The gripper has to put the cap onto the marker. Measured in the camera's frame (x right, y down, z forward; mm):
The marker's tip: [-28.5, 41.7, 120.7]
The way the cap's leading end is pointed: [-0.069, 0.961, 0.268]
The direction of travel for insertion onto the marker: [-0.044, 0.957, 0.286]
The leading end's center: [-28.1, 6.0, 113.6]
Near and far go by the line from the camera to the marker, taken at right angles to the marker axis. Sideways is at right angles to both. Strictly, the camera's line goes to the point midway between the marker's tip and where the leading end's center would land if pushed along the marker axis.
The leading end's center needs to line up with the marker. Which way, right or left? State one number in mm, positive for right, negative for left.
0.4
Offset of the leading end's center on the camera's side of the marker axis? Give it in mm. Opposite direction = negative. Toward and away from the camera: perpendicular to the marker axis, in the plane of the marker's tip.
-3.7
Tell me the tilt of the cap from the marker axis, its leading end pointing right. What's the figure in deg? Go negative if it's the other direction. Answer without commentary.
-2
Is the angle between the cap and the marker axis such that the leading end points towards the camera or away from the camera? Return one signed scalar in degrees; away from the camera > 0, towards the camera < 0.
-1
